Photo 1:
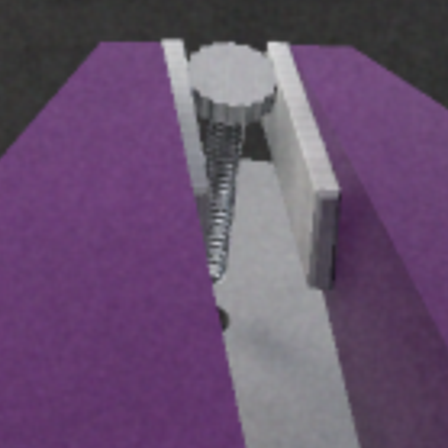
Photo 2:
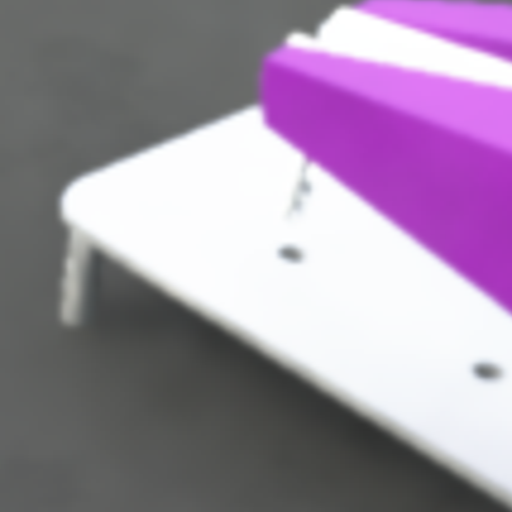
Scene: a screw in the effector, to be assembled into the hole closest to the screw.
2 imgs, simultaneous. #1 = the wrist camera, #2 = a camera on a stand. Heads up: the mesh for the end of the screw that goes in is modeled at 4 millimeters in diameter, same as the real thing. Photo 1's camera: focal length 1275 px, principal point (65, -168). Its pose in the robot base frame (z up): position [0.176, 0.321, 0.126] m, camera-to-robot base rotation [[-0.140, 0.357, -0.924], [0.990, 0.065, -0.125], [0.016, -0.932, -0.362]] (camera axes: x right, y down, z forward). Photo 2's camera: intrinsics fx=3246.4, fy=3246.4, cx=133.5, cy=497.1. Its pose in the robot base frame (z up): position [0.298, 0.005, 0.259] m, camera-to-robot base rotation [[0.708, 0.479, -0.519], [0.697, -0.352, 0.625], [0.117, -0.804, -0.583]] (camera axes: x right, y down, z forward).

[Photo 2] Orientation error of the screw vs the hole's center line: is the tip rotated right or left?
Left
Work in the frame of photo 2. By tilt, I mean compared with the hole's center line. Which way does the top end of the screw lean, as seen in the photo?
Right
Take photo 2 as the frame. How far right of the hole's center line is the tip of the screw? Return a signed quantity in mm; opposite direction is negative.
-1
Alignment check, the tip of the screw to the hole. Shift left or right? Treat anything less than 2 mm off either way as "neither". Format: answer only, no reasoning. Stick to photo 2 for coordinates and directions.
neither
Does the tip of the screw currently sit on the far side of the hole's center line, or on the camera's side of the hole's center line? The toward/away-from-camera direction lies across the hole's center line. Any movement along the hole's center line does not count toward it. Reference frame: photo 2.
Far side
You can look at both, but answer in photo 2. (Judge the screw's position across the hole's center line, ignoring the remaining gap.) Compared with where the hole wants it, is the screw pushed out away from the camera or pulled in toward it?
Pushed out
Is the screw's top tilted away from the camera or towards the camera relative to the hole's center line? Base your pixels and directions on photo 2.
Towards
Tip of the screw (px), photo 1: (209, 271)
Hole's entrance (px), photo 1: (208, 319)
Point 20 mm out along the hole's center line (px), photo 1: (219, 175)
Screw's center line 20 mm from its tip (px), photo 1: (223, 148)
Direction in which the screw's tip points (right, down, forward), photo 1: [-0.02, 0.85, 0.53]
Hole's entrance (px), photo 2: (292, 253)
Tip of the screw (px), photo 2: (288, 216)
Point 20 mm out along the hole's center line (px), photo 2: (313, 131)
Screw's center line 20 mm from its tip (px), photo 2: (331, 105)
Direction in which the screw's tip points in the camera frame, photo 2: [-0.26, 0.71, 0.65]
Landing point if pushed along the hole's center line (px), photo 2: (282, 249)
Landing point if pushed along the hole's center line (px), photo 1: (206, 309)
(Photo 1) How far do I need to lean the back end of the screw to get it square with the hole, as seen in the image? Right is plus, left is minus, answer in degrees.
-2°
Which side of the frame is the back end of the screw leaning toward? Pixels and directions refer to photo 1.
Right
